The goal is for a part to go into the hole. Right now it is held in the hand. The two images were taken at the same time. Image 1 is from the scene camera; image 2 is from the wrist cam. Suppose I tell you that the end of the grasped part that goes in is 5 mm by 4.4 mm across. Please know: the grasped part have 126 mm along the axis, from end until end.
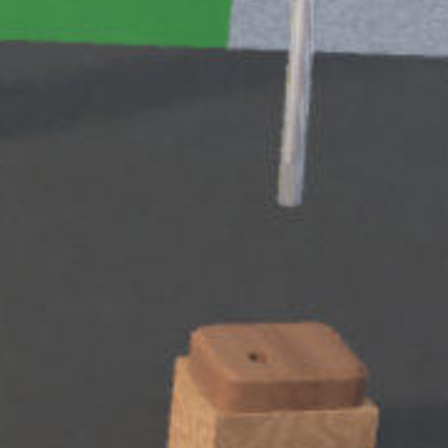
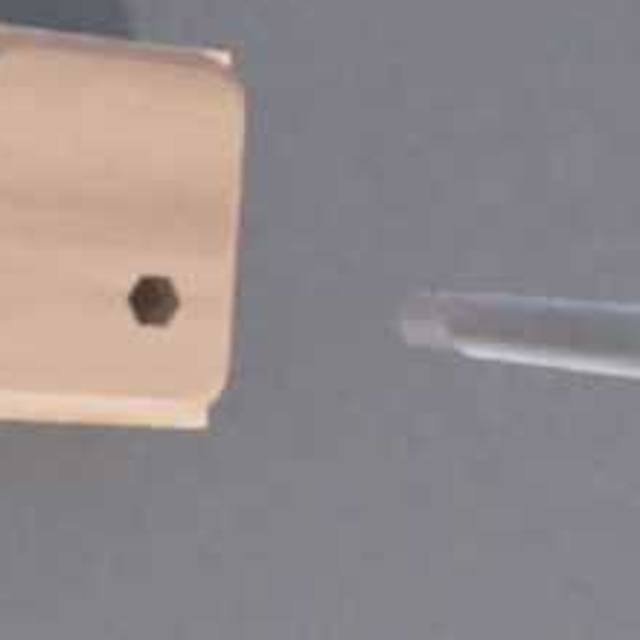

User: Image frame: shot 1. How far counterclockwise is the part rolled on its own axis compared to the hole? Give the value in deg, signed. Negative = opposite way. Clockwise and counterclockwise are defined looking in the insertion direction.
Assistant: +2
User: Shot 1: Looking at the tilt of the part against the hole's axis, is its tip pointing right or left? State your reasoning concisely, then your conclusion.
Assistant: Tip at [289, 203]
30 mm back along its center line: [299, 71]
If it were straight, that would be at [304, 72]
The difference has a component of 4.5 px left
At about 4.74 px/mm, that's 4.5 / 4.74 = 0.9 mm
Its back end leans asin(0.9 / 30) = 2° that way, so its tip points right
Answer: right
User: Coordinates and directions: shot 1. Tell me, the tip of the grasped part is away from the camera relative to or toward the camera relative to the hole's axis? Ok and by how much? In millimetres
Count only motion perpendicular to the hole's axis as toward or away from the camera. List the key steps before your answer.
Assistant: Shot 1: tip at [289, 203], hole at [259, 357]
Shot 2: tip at [420, 318], hole at [154, 300]
Let g be the gap along the axis, d the offset away from shot 1's camera, and s the offset to the right in shot 1
s ≈ 2.7 mm
In shot 1 it looks 34.0 mm out along the axis: 0.91 g + 0.41 d = 34.0
In shot 2 it looks 22.5 mm out along the axis: 0.36 g - 0.85 d + 0.37 s = 22.5
Solving: g = 40.9 mm, d = -8.0 mm
Answer: 8.0 mm toward
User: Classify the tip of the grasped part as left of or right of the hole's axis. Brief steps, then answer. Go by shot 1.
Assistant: Tip at [289, 203], hole at [259, 357]
Gap along the axis ≈ 40.8 mm
Pushed straight in, it lands at [269, 373]
Its miss has a component of 12.1 px right
Scale that way ≈ 4.45 px/mm
Offset = 12.1 / 4.45 = 2.7 mm
Answer: right
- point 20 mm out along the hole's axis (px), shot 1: [268, 277]
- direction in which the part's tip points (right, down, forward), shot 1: [-0.03, 0.95, 0.30]
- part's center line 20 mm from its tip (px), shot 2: [536, 330]
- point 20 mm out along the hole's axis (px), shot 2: [234, 304]
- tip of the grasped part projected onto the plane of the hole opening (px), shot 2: [230, 309]
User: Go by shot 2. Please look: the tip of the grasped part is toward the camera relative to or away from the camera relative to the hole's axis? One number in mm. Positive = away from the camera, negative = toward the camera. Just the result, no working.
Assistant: +8.2
